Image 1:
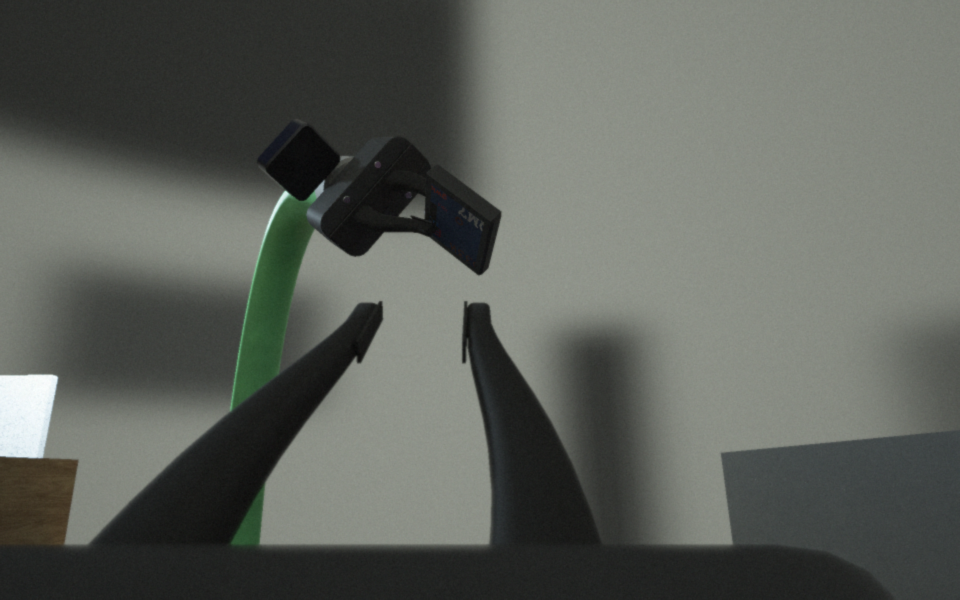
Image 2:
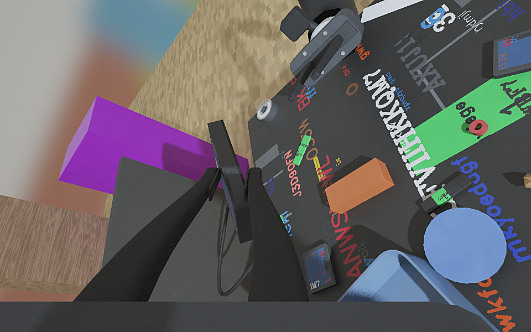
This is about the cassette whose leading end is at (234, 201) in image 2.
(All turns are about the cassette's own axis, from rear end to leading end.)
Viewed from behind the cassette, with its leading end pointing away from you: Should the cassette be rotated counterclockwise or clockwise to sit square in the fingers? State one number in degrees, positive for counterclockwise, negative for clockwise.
-18

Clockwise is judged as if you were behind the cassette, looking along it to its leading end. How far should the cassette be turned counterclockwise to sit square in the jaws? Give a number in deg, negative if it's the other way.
-18

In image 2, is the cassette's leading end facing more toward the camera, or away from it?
away

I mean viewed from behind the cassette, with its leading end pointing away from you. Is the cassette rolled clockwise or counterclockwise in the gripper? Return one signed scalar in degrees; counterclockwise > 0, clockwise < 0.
18

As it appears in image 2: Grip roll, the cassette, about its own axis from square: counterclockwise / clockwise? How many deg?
18 deg counterclockwise
